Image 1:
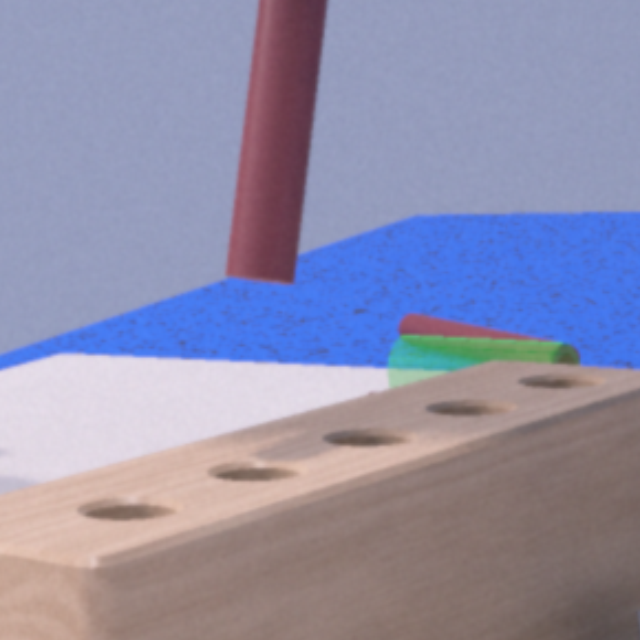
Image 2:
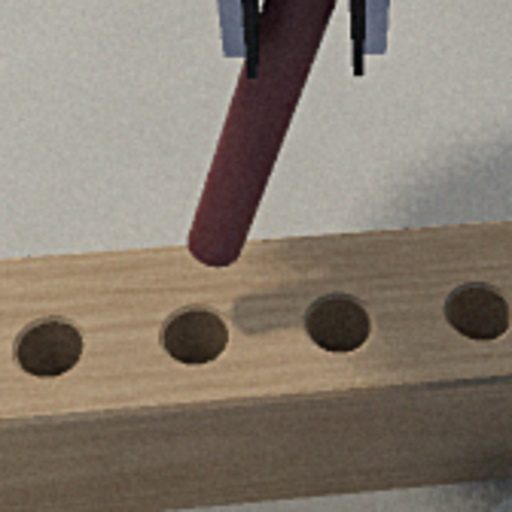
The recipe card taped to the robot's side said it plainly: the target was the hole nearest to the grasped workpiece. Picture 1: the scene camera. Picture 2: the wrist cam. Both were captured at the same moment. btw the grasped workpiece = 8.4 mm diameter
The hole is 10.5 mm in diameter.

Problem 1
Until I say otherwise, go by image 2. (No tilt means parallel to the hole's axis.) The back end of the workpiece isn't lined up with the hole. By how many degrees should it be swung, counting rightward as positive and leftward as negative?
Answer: -14°

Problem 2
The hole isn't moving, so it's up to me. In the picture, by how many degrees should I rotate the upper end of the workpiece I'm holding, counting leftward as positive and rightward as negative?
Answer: 14°

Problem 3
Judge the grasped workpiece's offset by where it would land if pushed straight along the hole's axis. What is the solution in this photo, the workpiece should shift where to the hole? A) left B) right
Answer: A

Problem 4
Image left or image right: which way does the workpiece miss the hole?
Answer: Image right

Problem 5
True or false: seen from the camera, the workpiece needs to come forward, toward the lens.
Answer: True

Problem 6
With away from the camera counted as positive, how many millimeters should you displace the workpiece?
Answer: -0.9 mm

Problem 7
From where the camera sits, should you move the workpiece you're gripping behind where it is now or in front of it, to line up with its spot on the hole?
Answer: In front

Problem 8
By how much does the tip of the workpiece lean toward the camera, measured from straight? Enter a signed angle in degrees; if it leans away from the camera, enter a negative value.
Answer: -3°
